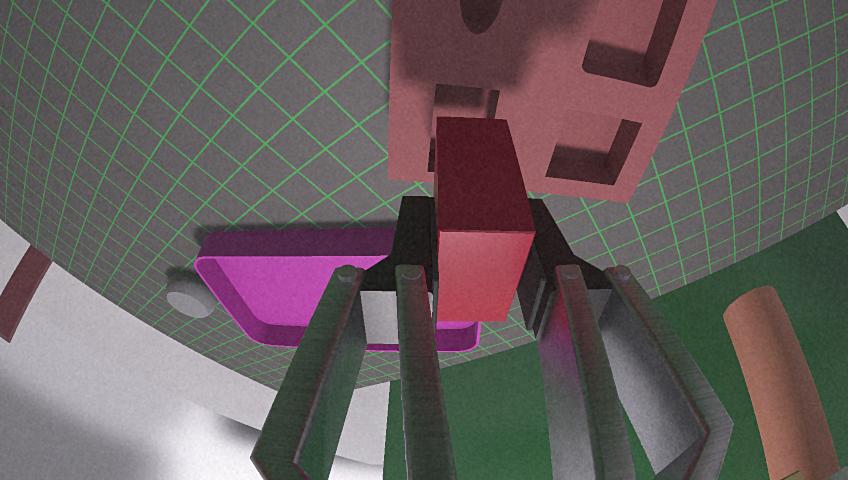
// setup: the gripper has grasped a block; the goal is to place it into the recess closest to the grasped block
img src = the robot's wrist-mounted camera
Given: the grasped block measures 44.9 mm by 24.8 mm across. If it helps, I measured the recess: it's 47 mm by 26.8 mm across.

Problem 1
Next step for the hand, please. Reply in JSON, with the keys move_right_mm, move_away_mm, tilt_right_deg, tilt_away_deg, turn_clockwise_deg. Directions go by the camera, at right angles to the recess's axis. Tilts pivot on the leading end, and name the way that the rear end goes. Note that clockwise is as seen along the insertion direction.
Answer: {"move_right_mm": -1.2, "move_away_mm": 2.8, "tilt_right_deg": -1, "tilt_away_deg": -1, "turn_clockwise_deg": 3}

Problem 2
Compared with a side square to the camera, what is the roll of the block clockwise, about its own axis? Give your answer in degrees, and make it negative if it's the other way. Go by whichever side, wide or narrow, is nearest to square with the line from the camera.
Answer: 10

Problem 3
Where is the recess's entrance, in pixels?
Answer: (461, 133)

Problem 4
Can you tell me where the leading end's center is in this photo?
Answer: (466, 166)

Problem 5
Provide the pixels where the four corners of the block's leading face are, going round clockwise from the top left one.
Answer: (437, 116), (505, 119), (489, 208), (433, 207)

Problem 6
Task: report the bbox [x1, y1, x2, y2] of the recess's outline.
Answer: [427, 83, 500, 176]

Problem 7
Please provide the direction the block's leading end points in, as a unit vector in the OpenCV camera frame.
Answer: [0.02, -0.75, 0.66]

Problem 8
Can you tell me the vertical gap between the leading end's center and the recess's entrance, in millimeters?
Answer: 28.5 mm

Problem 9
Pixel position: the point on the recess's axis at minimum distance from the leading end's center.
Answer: (463, 172)

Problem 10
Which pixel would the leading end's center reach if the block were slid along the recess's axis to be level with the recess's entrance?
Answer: (463, 127)
